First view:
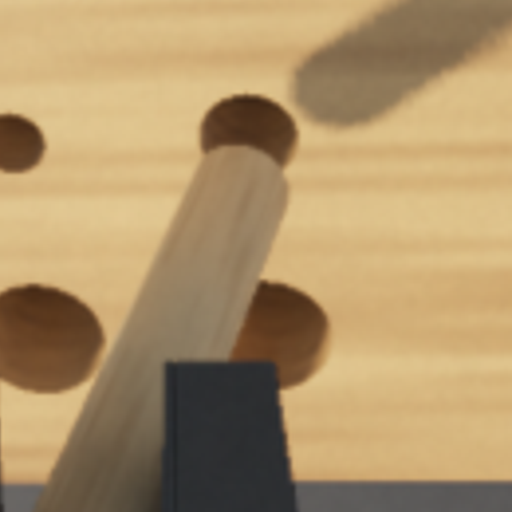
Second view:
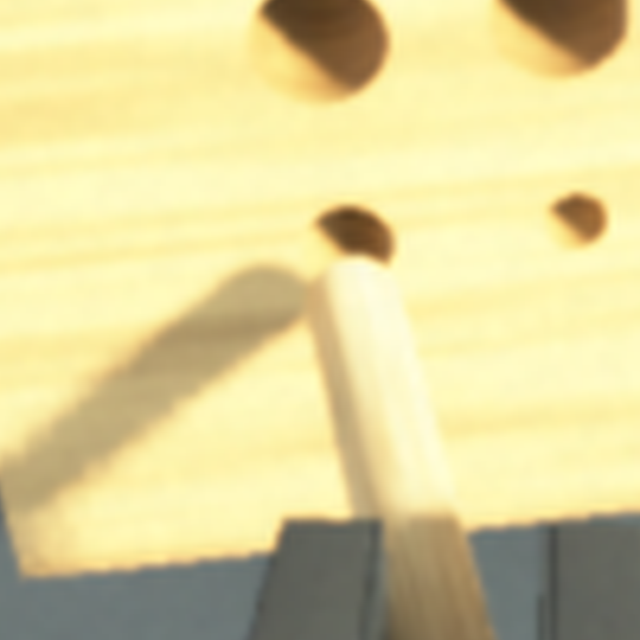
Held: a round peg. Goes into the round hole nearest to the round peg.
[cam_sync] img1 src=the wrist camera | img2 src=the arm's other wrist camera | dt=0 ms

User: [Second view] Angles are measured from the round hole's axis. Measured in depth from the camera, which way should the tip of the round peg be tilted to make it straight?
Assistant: Away from the camera

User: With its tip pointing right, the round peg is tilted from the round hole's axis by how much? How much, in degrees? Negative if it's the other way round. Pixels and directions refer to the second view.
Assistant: -7

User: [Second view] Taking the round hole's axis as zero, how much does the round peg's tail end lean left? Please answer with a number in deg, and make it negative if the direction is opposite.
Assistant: -7

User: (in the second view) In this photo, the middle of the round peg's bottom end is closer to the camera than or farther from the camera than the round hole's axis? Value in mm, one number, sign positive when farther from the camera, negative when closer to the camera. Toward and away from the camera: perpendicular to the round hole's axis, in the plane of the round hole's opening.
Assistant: 0
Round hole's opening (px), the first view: (248, 137)
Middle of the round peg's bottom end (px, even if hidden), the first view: (241, 187)
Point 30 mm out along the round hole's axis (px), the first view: (214, 351)
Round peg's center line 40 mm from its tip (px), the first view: (115, 478)
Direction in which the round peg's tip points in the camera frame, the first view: [0.22, -0.50, 0.84]
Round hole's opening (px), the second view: (348, 246)
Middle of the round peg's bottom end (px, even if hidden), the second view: (350, 296)
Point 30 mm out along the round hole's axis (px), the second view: (357, 463)
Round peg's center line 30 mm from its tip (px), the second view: (410, 537)
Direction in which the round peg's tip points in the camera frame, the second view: [-0.21, -0.63, 0.75]
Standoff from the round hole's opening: 8 mm
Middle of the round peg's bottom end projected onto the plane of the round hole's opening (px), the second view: (348, 245)
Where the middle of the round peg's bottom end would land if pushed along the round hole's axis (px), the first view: (249, 138)

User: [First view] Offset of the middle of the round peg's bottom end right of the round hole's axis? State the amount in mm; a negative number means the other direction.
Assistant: 0
